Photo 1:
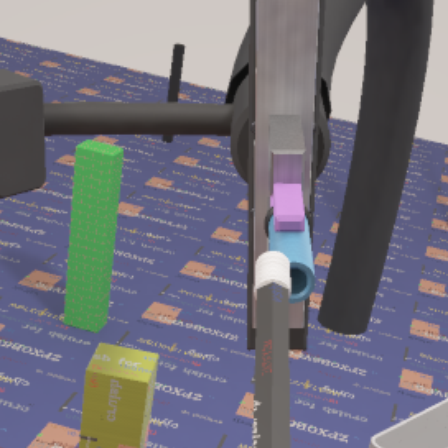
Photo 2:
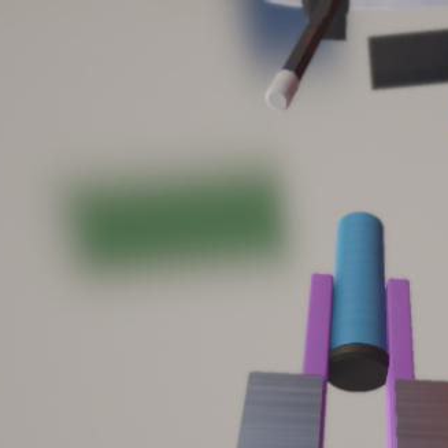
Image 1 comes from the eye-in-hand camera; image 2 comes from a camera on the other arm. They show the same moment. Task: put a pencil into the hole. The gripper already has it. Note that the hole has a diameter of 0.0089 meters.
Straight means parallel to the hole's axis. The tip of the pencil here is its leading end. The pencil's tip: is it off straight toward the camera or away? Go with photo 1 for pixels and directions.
Toward, by 10°.
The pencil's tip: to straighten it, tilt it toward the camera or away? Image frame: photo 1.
Away, by 10°.
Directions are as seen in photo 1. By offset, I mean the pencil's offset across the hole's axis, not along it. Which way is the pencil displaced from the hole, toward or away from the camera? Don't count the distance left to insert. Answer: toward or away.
toward
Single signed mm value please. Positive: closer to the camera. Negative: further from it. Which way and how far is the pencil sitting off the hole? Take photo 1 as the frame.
29.2
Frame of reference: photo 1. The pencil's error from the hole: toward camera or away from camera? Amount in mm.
Toward camera, 29.2 mm.
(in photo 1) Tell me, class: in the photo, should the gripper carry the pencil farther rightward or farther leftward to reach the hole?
It should carry it farther rightward.
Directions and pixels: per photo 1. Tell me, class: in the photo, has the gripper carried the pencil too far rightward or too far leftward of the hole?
It has carried it too far leftward.
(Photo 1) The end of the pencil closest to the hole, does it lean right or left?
It leans right.
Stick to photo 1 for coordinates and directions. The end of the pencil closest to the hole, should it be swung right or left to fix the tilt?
It should be swung left.
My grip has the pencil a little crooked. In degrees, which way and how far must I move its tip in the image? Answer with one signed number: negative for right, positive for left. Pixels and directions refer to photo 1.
2°
